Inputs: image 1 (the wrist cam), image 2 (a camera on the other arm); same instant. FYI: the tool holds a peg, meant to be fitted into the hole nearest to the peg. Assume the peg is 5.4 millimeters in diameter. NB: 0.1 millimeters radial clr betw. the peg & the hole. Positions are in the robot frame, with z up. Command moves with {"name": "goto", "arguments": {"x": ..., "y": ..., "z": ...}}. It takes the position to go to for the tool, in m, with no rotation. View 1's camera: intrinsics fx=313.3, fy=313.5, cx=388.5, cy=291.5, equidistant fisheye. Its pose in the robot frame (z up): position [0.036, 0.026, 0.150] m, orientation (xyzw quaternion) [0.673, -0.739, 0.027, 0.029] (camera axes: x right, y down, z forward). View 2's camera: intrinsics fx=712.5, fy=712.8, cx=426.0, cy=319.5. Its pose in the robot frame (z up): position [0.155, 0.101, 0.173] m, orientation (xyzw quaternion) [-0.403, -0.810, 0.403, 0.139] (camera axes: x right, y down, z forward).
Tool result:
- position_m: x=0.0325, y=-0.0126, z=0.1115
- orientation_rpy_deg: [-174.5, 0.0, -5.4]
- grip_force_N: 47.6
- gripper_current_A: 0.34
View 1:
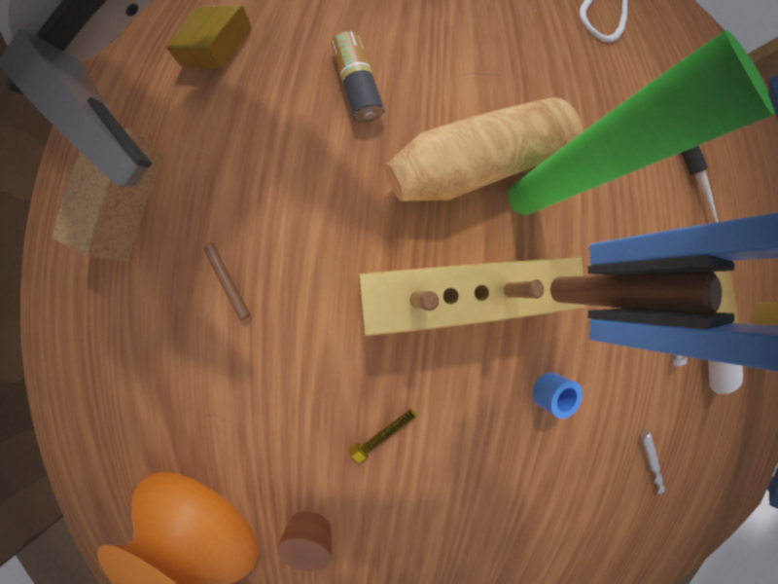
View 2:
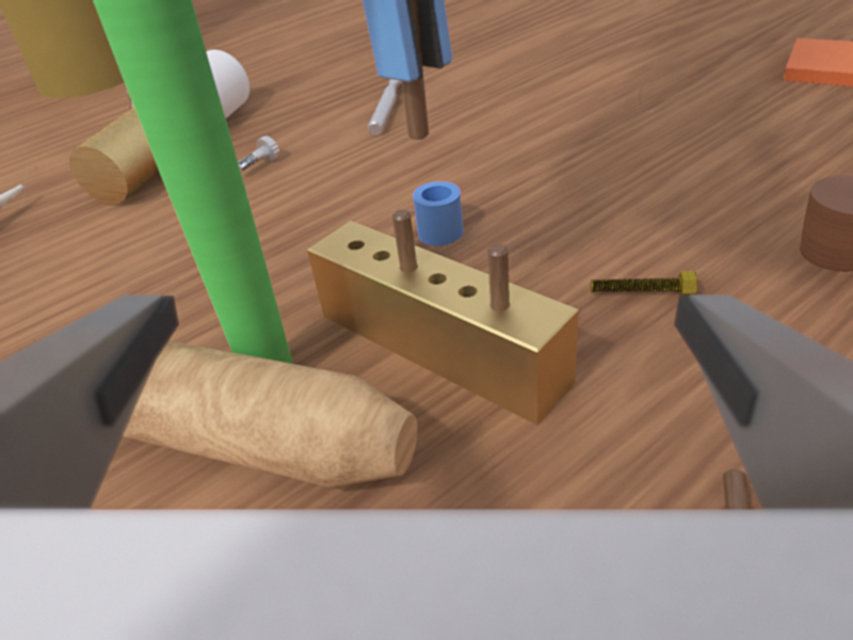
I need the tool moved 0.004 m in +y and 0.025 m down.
{"name": "goto", "arguments": {"x": 0.0325, "y": -0.0086, "z": 0.0865}}
